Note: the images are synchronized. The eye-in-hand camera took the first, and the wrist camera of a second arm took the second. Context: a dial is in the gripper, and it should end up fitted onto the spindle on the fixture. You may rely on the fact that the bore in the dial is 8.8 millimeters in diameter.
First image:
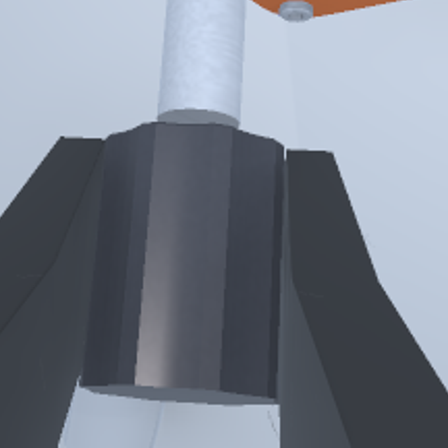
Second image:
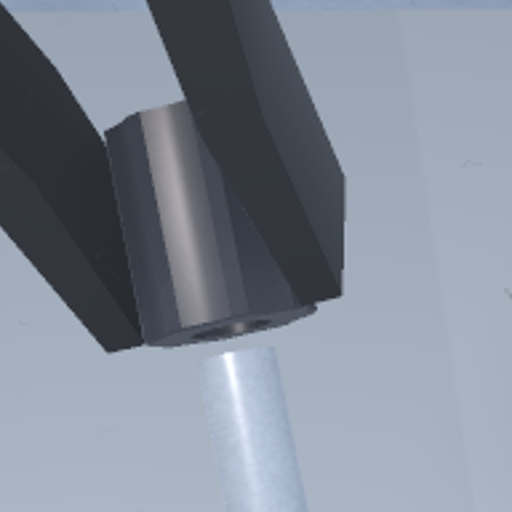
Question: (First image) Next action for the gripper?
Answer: It's lined up and straight, so push it straight on.
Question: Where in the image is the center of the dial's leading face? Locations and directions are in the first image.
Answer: (196, 148)
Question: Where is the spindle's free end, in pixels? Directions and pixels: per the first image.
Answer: (198, 122)
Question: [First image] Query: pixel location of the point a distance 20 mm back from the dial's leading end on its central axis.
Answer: (182, 356)
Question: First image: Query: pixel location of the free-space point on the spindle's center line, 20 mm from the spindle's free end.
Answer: (184, 325)
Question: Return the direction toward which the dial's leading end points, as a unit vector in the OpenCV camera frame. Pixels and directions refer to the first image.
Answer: [0.07, -0.90, 0.43]
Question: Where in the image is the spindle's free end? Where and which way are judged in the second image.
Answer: (236, 355)
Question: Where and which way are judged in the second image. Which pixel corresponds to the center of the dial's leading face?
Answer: (231, 329)
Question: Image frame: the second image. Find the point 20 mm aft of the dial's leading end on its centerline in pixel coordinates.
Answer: (195, 148)
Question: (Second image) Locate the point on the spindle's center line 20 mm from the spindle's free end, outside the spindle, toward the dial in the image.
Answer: (200, 172)
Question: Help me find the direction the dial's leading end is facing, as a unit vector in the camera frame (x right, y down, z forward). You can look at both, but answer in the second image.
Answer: [0.20, 0.96, -0.20]
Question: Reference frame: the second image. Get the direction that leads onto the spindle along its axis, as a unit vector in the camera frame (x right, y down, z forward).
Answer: [0.20, 0.96, -0.20]
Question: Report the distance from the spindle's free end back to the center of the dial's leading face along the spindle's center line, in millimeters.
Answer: 2.8 mm
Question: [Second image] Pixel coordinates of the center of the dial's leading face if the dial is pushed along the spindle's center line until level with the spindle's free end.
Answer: (236, 355)
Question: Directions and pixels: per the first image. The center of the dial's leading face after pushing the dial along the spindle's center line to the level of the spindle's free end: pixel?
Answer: (198, 122)
